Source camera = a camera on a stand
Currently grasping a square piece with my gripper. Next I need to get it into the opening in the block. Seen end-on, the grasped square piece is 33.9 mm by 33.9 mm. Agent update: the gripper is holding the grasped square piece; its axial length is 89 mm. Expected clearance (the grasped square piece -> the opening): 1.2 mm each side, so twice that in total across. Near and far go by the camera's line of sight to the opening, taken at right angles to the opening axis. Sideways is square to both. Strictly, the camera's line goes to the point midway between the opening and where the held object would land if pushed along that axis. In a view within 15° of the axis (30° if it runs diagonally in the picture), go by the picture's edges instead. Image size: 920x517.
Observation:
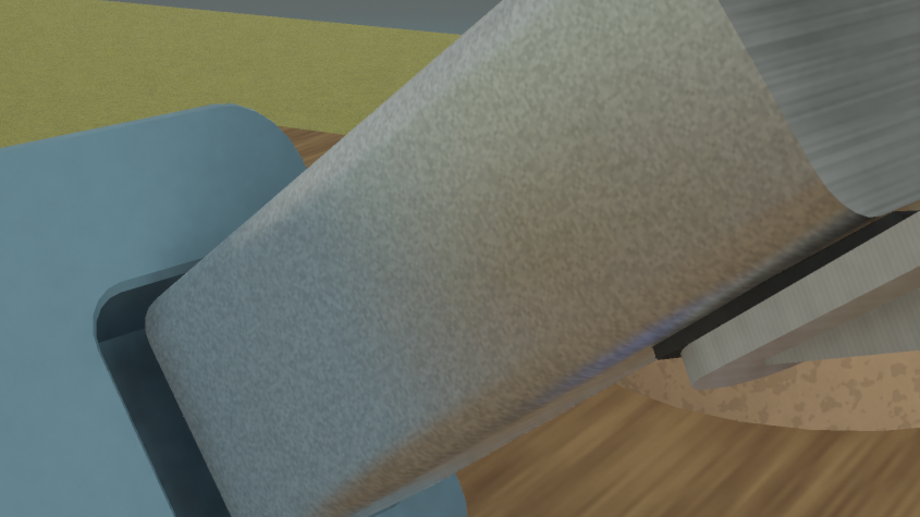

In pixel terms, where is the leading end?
(299, 393)
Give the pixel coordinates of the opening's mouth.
(261, 397)
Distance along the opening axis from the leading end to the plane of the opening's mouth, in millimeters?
4.6 mm
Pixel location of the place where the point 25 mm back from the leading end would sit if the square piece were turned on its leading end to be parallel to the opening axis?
(425, 317)
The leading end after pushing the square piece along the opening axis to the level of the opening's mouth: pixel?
(278, 406)
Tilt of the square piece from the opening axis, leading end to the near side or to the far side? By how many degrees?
1° to the far side
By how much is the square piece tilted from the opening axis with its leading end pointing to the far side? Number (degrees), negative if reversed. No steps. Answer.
1
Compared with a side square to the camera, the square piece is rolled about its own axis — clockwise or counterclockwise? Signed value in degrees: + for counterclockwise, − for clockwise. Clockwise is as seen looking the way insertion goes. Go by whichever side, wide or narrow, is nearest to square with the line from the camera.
-11
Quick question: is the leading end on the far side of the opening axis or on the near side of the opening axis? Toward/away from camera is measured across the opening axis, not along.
Far side
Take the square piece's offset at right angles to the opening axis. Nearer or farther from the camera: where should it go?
nearer
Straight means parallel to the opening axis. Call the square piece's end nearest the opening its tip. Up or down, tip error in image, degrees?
Down 2°
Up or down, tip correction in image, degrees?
Up 2°
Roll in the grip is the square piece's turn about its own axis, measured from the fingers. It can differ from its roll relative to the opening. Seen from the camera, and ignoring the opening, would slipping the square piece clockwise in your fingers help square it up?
Yes
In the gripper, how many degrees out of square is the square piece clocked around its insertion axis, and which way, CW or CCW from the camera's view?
13° CCW
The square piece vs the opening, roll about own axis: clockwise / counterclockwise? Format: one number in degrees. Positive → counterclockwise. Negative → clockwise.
-1
